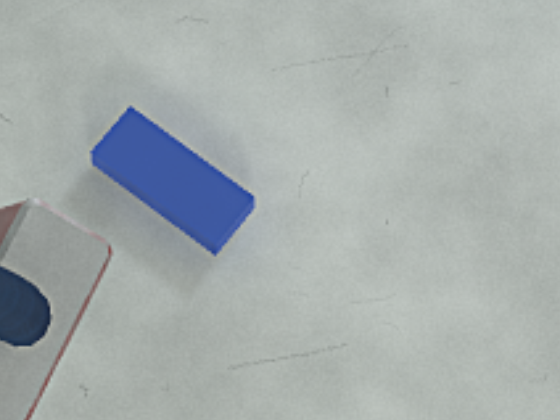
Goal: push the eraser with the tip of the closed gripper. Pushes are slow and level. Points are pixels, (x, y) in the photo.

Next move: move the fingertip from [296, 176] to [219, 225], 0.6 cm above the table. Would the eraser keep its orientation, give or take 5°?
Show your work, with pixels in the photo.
In the photo, it goes mostly left.
The center of mass is at [172, 180].
The push's line passes below the center of mass.
Pushing left, below the center of mass, turns it clockwise.
Answer: No
